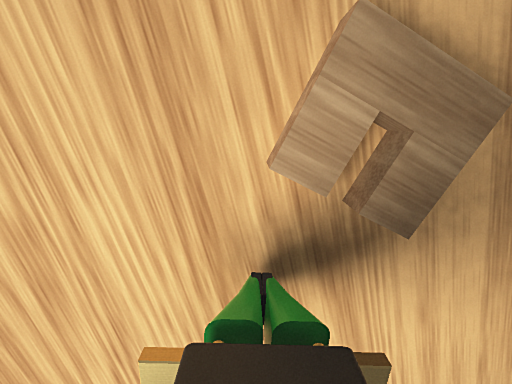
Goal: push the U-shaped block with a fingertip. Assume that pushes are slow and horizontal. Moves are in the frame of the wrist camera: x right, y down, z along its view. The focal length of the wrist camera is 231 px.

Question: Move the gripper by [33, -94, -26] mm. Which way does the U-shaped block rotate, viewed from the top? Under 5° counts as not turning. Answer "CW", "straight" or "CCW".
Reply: CW
